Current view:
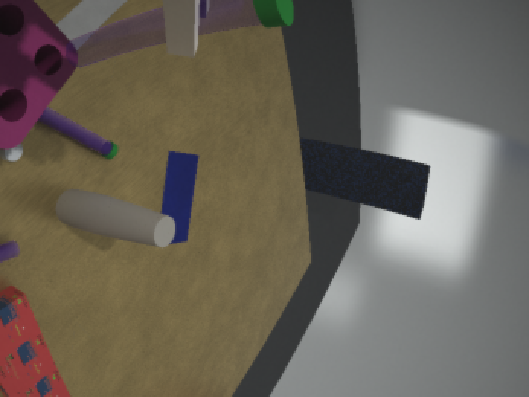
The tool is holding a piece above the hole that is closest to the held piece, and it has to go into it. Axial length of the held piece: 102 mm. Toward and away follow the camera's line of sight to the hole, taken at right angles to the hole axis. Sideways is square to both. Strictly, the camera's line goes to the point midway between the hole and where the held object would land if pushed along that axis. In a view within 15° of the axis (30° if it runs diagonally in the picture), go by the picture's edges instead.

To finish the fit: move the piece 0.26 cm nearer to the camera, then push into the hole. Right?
Not yet. Tilt the piece's back end 5.7° toward the bottom of the picture and 6.3° nearer to the camera, pivoting on its leading end. Then make that move, and guide it straight in.
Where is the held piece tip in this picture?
x=76, y=53
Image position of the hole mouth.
x=48, y=59
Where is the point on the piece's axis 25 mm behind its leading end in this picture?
x=113, y=40
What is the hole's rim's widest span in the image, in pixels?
31
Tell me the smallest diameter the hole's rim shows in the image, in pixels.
27
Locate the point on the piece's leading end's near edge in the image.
x=65, y=56
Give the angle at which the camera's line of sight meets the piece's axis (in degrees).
43.3
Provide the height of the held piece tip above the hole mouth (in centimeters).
2.09
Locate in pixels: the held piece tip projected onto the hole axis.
x=71, y=53
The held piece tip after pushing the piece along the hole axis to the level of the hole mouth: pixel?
x=52, y=59
